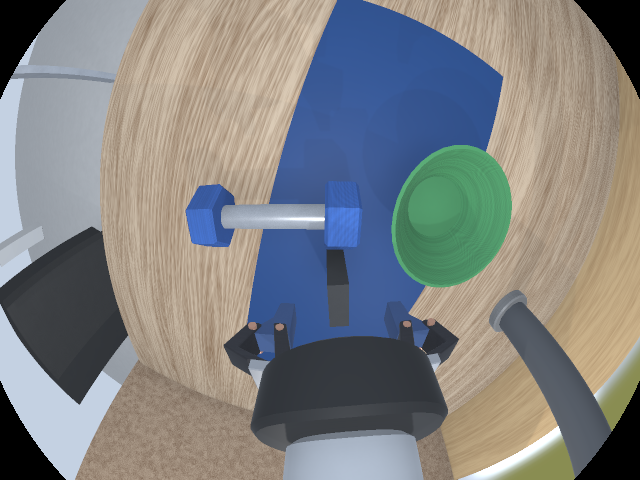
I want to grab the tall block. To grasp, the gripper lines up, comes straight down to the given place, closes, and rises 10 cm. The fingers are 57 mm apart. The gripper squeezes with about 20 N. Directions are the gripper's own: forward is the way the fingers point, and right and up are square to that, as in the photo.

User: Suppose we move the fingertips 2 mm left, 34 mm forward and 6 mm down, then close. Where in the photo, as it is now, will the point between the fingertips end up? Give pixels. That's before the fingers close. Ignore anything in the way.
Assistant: [336, 288]

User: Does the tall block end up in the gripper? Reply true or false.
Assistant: false

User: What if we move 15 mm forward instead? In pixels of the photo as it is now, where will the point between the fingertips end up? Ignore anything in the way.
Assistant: [340, 298]

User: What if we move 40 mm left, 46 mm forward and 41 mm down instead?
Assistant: [292, 311]
